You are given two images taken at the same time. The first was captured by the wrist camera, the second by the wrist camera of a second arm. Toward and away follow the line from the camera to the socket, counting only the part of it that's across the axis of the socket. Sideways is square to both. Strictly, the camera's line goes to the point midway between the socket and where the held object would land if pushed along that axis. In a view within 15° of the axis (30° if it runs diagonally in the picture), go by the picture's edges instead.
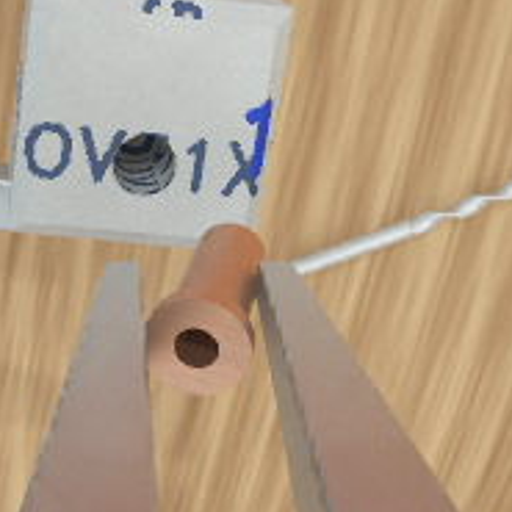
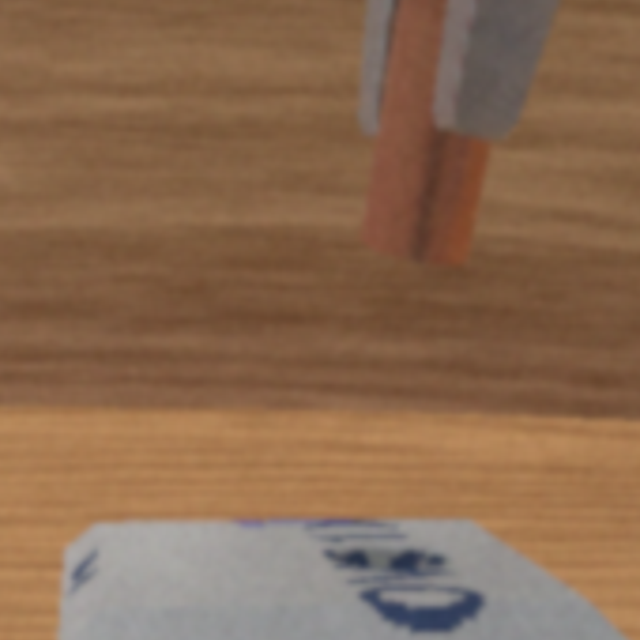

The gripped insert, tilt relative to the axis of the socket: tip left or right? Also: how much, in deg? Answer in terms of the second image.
left, 10 degrees

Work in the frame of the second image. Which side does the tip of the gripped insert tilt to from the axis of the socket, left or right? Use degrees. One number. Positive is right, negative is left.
-10

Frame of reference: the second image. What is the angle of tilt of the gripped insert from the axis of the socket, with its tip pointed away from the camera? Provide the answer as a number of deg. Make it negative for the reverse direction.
17

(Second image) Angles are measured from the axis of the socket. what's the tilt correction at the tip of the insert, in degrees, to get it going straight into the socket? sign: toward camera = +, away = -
+17°

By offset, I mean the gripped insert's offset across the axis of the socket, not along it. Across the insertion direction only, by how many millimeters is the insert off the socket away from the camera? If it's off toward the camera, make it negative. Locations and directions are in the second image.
+7.5 mm

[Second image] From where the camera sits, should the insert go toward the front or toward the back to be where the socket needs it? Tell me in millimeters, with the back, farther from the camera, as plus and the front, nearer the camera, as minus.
-7.5 mm

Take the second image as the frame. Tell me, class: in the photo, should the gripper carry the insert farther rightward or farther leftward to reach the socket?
It should carry it farther leftward.
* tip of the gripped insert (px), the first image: (231, 254)
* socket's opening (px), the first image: (145, 166)
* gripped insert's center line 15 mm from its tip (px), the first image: (203, 328)
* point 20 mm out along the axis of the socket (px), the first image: (167, 229)
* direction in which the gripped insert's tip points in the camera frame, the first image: [0.30, -0.35, 0.89]
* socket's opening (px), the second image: (391, 555)
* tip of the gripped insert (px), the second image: (414, 246)
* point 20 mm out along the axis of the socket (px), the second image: (396, 217)
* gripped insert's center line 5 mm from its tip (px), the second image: (428, 171)
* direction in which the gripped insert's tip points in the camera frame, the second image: [-0.11, 0.84, 0.54]
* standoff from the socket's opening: 18.5 mm
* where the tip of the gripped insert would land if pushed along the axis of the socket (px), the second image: (409, 533)
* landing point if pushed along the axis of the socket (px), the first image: (202, 194)

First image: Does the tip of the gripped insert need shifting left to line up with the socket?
yes

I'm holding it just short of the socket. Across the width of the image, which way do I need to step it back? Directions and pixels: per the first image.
To the left.
